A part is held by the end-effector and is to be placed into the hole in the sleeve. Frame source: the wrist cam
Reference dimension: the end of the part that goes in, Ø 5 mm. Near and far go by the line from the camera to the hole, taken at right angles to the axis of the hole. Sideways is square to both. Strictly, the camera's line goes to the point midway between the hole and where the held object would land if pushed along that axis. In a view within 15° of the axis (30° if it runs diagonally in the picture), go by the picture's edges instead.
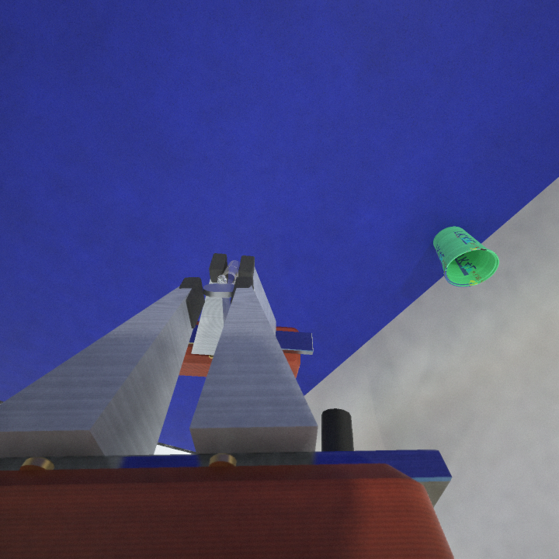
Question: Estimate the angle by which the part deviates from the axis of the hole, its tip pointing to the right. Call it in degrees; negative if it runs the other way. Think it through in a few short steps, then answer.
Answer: Tip at (222, 278)
20 mm back along its center line: (221, 291)
If it were straight, that would be at (214, 292)
The difference has a component of 5.6 px to the right
At about 2.07 px/mm, that's 5.6 / 2.07 = 2.7 mm
Its tail end leans asin(2.7 / 20) = 8° that way, so its tip points to the left
So: -8
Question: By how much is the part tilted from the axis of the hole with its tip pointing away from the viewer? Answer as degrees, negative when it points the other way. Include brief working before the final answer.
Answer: Tip at (222, 278)
20 mm back along its center line: (221, 291)
If it were straight, that would be at (214, 292)
The difference has a component of 3.6 px toward the viewer
At about 1.86 px/mm, that's 3.6 / 1.86 = 1.9 mm
Its tail end leans asin(1.9 / 20) = 5° that way, so its tip points away from the viewer
So: 5
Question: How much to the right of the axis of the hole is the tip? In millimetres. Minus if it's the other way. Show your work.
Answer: Tip at (222, 278), hole at (229, 278)
Gap along the axis ≈ 0.5 mm
Pushed straight in, it lands at (222, 278)
Its miss has a component of 6.4 px to the left
Scale that way ≈ 1.81 px/mm
Offset = 6.4 / 1.81 = 3.5 mm
So: -3.5
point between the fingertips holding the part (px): (220, 290)
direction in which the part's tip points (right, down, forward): [-0.18, -0.31, 0.93]
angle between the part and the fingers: 15 degrees
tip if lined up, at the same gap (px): (229, 279)
